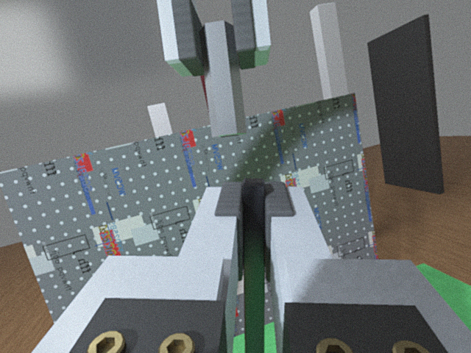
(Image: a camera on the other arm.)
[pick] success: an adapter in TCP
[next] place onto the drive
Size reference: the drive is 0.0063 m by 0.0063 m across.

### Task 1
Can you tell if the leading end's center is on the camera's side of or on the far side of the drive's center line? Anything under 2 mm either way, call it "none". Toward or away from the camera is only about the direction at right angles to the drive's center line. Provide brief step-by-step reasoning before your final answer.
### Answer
Leading end at (229, 135), drive at (253, 180)
Gap along the axis ≈ 9.5 mm
Pushed straight on, it lands at (230, 160)
Its miss has a component of 20.1 px away from the camera
Scale that way ≈ 0.64 px/mm
Offset = 20.1 / 0.64 = 31.4 mm
So: Far side
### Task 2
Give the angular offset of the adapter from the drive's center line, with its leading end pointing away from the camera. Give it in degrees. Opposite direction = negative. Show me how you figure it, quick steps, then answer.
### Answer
If it were straight, the adapter would be seen about 84° from end-on
It's seen about 93° from end-on
Its tail end leans 93 - 84 = 9° away from the camera, so its leading end points towards the camera
So: -9
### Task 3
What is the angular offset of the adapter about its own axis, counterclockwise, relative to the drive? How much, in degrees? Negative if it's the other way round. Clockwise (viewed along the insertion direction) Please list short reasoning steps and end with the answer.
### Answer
Across its leading end, its midline runs from (213, 137) to (245, 133)
Matched to the drive, that would run from (213, 137) to (245, 133)
So it's rolled about 0°
So: 0
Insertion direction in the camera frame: [0.02, 0.97, 0.24]
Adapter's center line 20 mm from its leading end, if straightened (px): (228, 81)
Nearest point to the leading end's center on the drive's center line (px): (253, 146)
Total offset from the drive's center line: 32.5 mm
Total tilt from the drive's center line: 10°
